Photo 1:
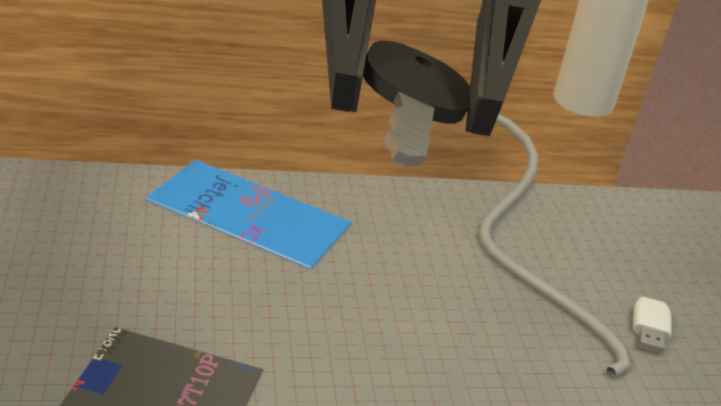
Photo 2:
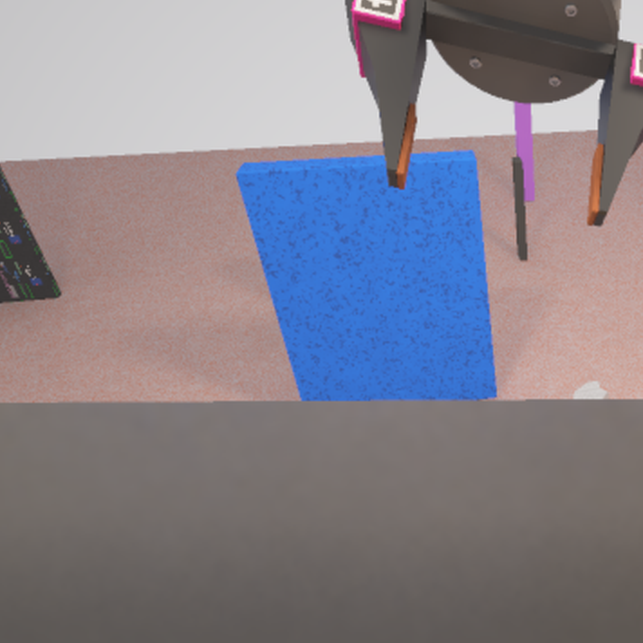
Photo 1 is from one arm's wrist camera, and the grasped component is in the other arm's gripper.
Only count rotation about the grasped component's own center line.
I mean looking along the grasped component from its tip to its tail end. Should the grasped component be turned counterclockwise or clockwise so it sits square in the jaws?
counterclockwise
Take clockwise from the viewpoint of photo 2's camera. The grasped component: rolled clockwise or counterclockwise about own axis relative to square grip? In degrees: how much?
counterclockwise, 15 degrees
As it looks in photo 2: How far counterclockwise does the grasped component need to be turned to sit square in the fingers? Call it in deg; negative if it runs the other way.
-15
